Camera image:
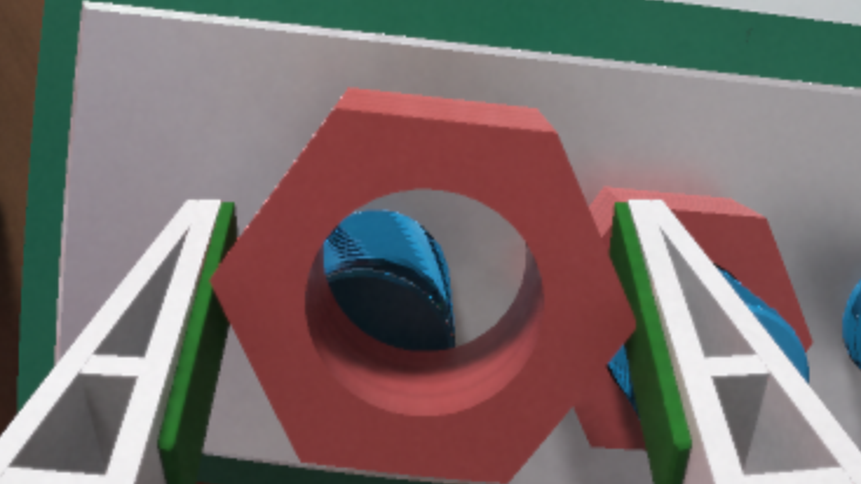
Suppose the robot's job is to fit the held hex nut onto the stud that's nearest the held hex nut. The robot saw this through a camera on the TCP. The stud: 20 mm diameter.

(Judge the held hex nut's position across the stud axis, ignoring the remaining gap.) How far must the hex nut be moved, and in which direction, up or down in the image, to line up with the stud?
12 mm down
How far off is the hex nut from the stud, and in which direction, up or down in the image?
12 mm up
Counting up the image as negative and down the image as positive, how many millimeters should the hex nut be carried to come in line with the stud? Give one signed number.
+12 mm
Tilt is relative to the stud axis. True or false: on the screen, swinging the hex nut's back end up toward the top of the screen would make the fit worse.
False
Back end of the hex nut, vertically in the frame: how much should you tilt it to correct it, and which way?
3°, up
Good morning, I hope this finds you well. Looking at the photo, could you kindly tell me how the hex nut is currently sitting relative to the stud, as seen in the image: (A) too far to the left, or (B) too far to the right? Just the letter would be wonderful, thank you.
B
